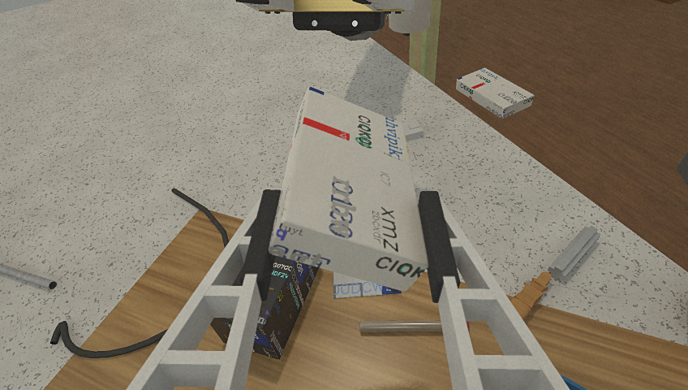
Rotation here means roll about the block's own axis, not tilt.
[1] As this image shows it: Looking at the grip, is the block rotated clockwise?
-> Yes
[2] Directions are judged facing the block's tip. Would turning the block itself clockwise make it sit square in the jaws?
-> Yes
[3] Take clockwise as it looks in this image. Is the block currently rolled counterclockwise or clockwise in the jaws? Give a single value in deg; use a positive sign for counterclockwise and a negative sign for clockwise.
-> -23.3
